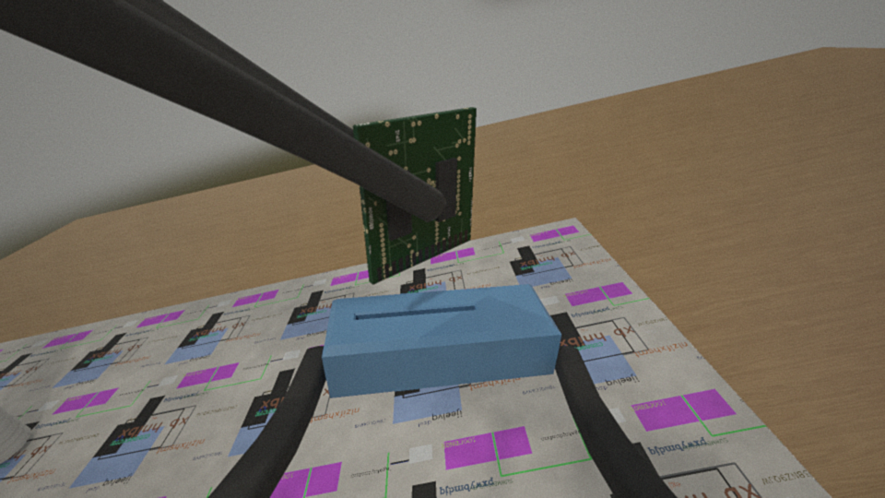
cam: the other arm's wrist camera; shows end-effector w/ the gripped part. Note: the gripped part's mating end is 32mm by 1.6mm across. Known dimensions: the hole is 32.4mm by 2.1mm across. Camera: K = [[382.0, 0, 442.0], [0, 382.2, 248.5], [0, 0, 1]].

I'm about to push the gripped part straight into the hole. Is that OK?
No. Roll the gripped part 35.2° clockwise, as seen from its back end. Shift the gripped part 2.4 mm left. Then push it straight in.
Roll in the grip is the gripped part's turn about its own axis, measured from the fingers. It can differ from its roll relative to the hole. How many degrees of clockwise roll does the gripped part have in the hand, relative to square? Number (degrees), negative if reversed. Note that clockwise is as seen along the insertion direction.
-23.2
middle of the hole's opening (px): (416, 311)
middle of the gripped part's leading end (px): (424, 259)
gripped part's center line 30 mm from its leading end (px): (422, 138)
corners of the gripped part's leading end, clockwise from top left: (369, 282), (466, 239), (470, 240), (373, 285)
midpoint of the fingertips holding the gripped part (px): (428, 197)
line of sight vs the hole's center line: 51.9°
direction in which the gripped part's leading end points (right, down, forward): [-0.01, 0.88, 0.48]
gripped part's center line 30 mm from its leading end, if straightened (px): (422, 138)
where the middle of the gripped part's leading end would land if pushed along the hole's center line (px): (425, 310)
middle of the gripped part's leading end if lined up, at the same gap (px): (415, 260)
